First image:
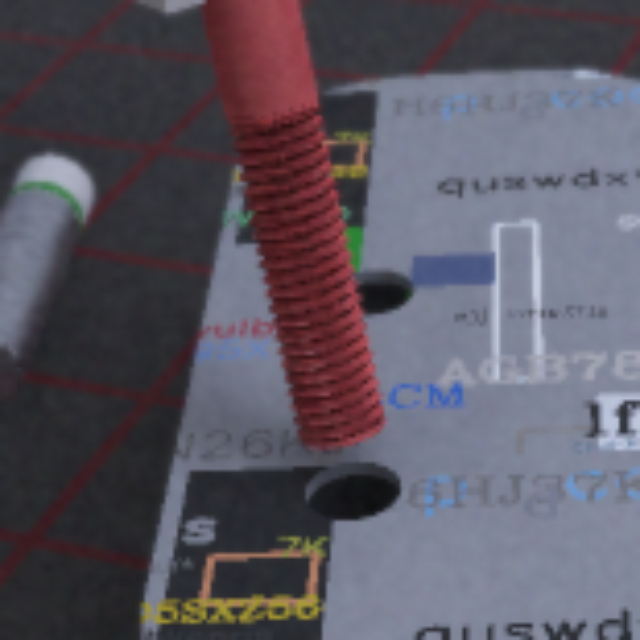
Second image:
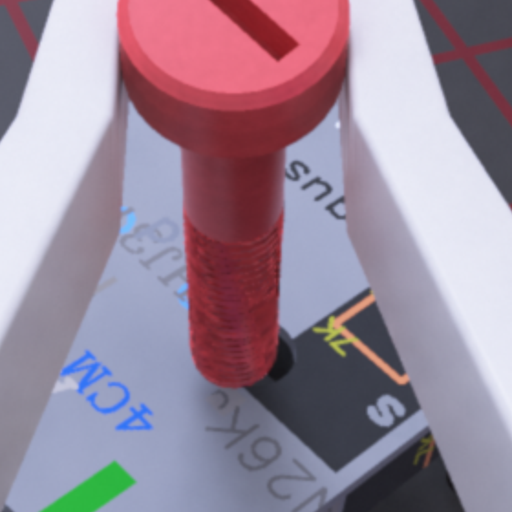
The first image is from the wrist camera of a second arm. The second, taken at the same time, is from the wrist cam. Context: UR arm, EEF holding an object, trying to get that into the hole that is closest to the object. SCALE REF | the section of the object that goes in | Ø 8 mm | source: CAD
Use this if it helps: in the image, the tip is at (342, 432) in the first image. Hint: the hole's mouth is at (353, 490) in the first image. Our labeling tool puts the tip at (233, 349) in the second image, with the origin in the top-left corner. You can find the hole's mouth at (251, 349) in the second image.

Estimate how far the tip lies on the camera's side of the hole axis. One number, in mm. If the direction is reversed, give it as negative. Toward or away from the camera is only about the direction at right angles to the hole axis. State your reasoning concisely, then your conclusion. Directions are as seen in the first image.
The first image: tip at (342, 432), hole at (353, 490)
The second image: tip at (233, 349), hole at (251, 349)
Let g be the gap along the axis, d the offset away from the first image's camera, and s the offset to the right in the first image
s ≈ -0.3 mm
In the first image it looks 5.1 mm out along the axis: 0.8 g + 0.6 d = 5.1
In the second image it looks -0.2 mm out along the axis: 0.63 g - 0.66 d + 0.41 s = -0.2
Solving: g = 3.7 mm, d = 3.6 mm
Final answer: -3.6

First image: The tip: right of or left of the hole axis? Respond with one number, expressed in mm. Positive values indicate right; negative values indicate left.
-0.3

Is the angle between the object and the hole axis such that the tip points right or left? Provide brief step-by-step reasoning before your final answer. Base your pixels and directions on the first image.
Tip at (342, 432)
30 mm back along its center line: (268, 93)
If it were straight, that would be at (306, 121)
The difference has a component of 35.5 px left
At about 12.57 px/mm, that's 35.5 / 12.57 = 2.8 mm
Its back end leans asin(2.8 / 30) = 5° that way, so its tip points right
Final answer: right

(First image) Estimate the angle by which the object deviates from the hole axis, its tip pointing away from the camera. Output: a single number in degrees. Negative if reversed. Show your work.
If it were straight, the object would be seen about 55° from end-on
It's seen about 70° from end-on
Its back end leans 70 - 55 = 15° away from the camera, so its tip points toward the camera
Final answer: -15
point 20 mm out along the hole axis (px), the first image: (330, 293)
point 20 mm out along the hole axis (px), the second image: (277, 202)
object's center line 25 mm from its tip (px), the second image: (233, 221)
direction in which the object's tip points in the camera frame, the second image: [0.00, 0.52, 0.85]
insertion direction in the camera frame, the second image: [-0.10, 0.73, 0.68]
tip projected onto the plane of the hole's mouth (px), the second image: (229, 374)
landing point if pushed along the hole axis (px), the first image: (346, 465)

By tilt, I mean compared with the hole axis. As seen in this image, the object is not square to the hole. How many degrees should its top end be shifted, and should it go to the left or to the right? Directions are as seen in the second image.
4 degrees, to the right
